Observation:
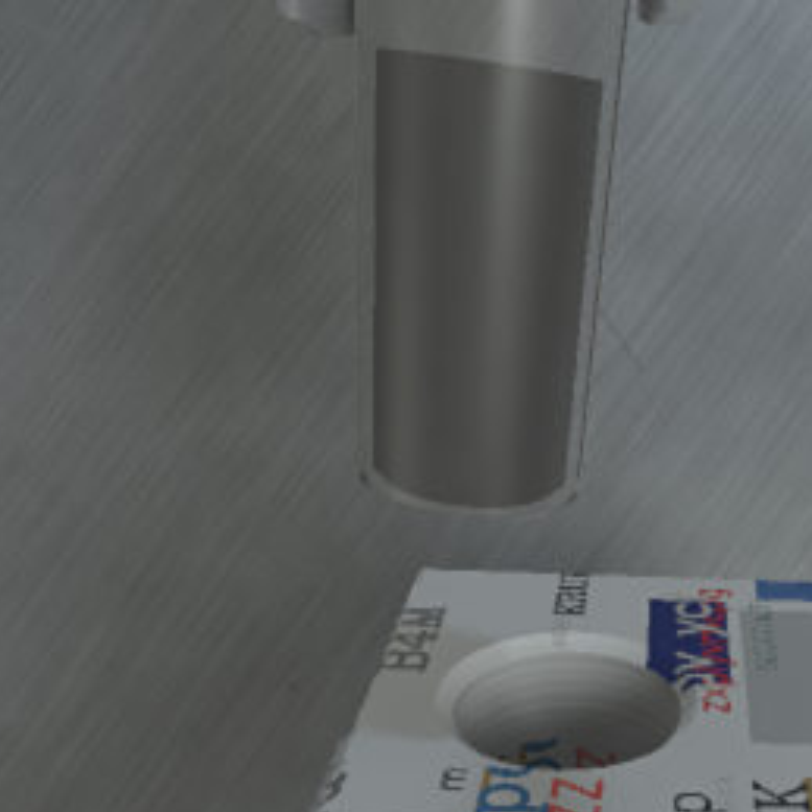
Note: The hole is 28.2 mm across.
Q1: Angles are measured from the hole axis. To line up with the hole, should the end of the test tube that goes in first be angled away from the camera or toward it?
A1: away
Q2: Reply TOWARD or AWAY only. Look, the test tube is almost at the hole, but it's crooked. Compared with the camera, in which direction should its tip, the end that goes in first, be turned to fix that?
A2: AWAY
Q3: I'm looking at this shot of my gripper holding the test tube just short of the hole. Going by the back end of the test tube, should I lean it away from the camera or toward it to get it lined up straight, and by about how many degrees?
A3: Toward the camera, 2.1°
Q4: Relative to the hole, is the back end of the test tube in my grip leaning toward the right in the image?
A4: Yes
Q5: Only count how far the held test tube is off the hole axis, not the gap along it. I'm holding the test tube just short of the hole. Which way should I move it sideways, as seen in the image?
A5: Right.
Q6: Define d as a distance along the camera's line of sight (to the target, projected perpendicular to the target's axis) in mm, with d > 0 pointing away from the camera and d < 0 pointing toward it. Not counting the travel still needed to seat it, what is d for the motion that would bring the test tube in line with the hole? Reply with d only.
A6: -4
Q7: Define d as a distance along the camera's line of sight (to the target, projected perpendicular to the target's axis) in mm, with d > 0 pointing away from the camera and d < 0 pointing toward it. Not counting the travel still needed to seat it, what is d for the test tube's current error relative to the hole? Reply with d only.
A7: 4
